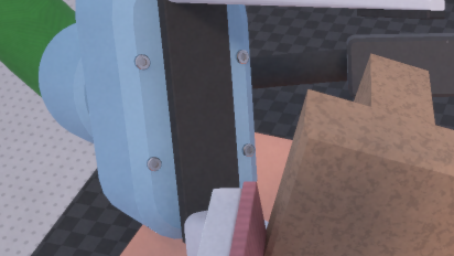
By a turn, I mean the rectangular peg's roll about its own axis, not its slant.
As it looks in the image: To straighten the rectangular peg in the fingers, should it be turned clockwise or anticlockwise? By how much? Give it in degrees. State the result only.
19.8° anticlockwise

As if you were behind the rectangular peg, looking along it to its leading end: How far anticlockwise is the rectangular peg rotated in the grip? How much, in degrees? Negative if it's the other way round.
-19.8

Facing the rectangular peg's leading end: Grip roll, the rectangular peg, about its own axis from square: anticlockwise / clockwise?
anticlockwise

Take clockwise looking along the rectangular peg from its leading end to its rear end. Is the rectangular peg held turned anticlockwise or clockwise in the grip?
anticlockwise
